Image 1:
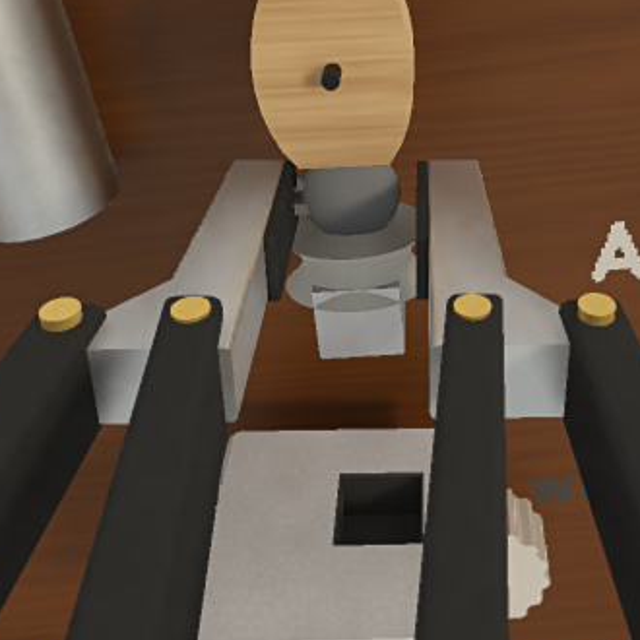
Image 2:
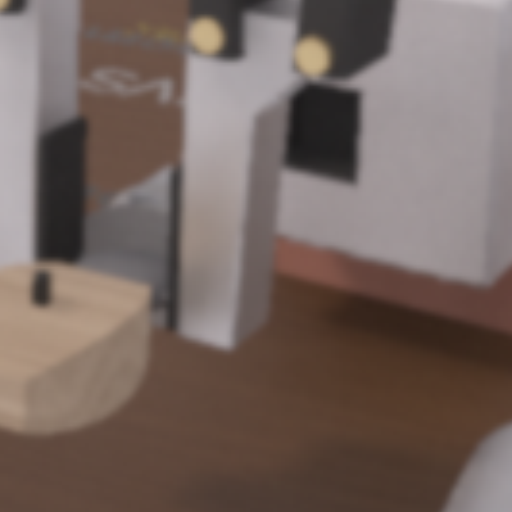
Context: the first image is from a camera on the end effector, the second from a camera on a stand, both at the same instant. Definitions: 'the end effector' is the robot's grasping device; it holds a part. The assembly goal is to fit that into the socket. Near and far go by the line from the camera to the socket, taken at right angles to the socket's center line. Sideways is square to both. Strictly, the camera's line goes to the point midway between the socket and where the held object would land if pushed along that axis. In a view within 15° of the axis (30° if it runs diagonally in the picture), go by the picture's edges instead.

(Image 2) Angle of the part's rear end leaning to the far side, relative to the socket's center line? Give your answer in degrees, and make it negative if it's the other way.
-3.2
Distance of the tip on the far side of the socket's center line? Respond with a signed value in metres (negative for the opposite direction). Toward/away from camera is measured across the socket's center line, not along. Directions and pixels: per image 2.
0.000
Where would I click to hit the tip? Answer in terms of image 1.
(364, 330)
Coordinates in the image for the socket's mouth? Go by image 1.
(380, 507)
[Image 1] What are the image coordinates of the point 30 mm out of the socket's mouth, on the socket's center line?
(377, 385)
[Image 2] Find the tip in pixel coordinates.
(210, 219)
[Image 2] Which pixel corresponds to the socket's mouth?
(314, 128)
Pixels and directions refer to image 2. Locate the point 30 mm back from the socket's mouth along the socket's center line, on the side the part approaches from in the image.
(231, 181)
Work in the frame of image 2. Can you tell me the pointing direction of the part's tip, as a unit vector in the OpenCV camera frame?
[0.47, -0.13, 0.87]
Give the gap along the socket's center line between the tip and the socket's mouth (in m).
0.041 m
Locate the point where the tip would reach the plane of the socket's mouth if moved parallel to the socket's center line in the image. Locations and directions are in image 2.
(325, 143)
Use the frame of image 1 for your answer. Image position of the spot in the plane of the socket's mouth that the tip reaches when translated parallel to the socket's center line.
(369, 498)
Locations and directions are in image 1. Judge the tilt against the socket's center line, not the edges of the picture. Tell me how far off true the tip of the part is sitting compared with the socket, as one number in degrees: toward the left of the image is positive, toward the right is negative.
-3.6°
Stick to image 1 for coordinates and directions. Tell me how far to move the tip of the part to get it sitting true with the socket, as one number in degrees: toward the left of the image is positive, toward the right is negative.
3.6°
